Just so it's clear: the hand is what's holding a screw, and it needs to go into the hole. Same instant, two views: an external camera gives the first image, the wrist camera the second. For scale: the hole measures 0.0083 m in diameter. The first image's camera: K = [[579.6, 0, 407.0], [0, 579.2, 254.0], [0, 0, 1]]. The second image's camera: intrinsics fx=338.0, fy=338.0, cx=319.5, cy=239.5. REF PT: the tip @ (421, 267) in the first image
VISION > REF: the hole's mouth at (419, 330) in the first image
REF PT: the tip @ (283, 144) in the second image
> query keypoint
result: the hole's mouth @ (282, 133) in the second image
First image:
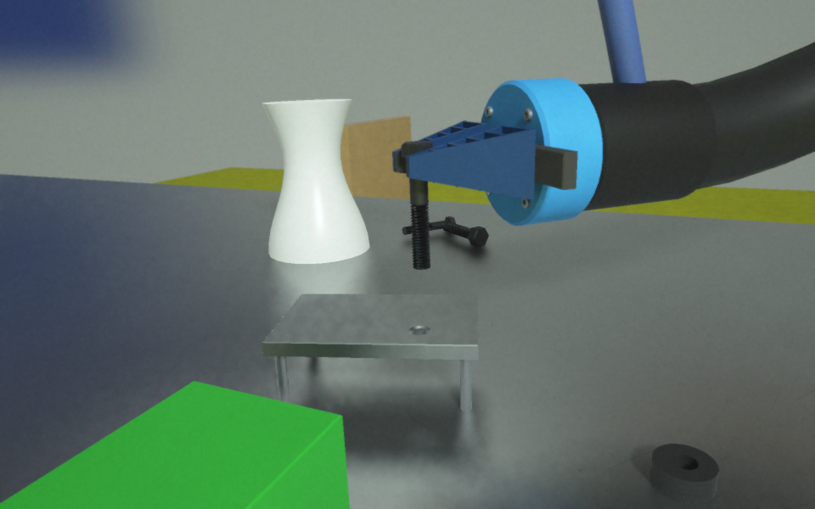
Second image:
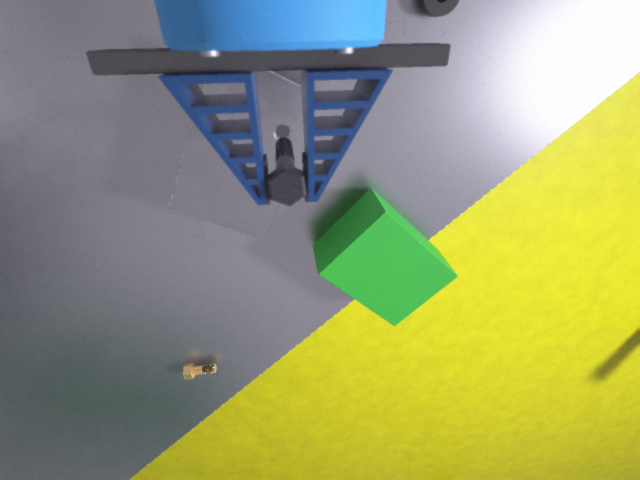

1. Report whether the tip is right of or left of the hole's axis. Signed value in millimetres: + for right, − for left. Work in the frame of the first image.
1.8
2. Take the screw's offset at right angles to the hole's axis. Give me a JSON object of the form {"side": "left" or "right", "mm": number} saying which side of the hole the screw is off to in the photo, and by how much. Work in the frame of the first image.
{"side": "right", "mm": 1.8}
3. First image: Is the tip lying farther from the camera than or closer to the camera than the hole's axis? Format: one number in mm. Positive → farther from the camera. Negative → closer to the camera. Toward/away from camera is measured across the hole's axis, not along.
0.6
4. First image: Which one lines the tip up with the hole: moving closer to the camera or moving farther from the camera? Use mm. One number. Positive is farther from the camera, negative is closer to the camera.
-0.6
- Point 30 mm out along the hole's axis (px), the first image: (417, 266)
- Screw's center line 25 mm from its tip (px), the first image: (419, 211)
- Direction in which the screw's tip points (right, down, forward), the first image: [0.04, 0.96, 0.28]
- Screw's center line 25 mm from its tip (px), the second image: (285, 161)
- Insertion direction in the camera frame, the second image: [-0.12, -0.51, 0.85]
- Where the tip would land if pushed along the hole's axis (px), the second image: (282, 130)
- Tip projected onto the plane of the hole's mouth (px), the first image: (423, 329)
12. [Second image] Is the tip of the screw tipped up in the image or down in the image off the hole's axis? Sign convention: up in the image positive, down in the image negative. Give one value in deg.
0
